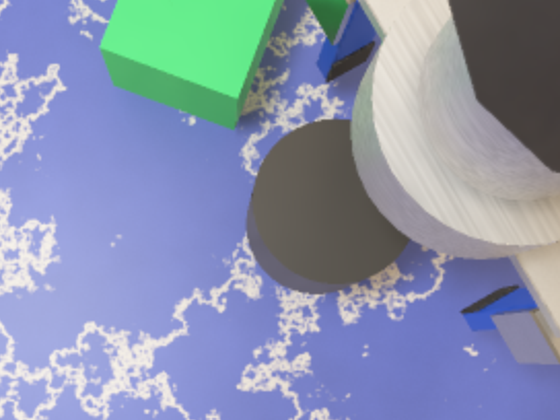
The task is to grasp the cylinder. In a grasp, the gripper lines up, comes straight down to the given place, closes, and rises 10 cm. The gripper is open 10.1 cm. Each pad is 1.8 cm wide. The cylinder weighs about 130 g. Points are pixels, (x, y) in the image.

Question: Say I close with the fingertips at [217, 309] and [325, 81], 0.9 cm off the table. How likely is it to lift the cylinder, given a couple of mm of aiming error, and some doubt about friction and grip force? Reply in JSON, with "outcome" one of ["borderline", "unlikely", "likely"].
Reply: {"outcome": "borderline"}
